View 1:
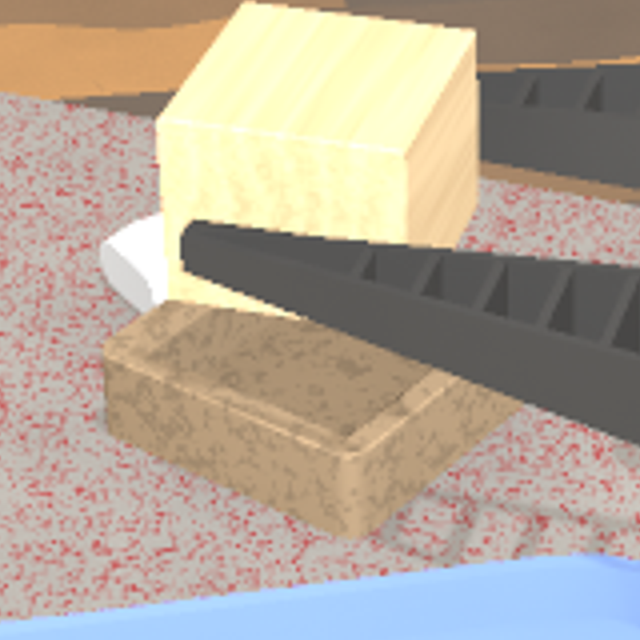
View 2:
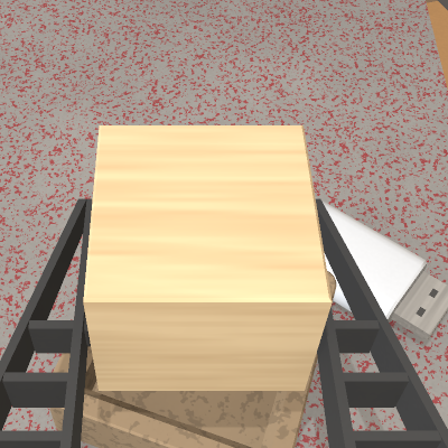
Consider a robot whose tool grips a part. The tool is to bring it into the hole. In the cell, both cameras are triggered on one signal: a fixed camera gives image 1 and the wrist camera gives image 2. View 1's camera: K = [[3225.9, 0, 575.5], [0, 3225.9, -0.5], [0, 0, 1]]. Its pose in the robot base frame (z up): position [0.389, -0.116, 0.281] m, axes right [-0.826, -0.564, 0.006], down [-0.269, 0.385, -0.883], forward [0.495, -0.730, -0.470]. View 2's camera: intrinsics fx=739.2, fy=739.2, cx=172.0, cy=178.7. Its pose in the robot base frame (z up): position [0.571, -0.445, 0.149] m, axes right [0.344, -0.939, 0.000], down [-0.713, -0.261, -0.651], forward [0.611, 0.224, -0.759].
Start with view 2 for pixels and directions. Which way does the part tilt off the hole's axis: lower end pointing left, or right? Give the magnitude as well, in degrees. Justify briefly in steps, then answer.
Lower end at (199,302)
30 mm back along its center line: (204,203)
If it were straight, that would be at (204,203)
The difference has a component of 0.0 px left
At about 6.29 px/mm, that's 0.0 / 6.29 = 0.0 mm
Its upper end leans asin(0.0 / 30) = 0° that way
=> 0°
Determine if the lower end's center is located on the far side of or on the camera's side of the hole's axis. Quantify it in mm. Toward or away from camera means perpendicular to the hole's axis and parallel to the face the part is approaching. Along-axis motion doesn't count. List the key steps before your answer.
View 2: lower end at (199,302), hole at (198,331)
View 1: lower end at (326,253), hole at (323,325)
Let g be the gap along the axis, d the offset away from view 2's camera, and s the offset to the right in view 2
s ≈ -0.2 mm
In view 2 it looks 5.4 mm out along the axis: 0.48 g + 0.87 d = 5.4
In view 1 it looks 10.5 mm out along the axis: 0.83 g + 0.22 d + 0.51 s = 10.5
Solving: g = 13.0 mm, d = -1.0 mm
=> 1.0 mm to the camera's side
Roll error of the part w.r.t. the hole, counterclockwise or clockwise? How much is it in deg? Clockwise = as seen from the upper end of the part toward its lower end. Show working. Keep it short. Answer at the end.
Across its lower end, its midline runs from (107,302) to (290,302)
Matched to the hole, that would run from (114,276) to (288,330)
So it's rolled about 20° counterclockwise
=> 20° counterclockwise
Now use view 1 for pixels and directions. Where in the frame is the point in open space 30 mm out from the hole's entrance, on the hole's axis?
(317,150)
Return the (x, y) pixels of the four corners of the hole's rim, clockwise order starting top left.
(147,343), (303,233), (497,308), (345,427)
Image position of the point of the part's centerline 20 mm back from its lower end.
(322,134)
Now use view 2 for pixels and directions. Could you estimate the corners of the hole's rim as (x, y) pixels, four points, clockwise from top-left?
(147,238), (307,286), (261,446), (78,382)
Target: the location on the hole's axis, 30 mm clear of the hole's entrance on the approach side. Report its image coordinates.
(203,246)
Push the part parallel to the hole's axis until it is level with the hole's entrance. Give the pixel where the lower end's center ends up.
(197,336)
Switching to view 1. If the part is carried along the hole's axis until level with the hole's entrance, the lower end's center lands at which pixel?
(329,327)
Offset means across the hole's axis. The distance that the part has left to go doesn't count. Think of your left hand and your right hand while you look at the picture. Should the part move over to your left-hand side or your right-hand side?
It should move over to the left-hand side.
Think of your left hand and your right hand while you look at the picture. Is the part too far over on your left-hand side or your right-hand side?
It's too far over on the right-hand side.
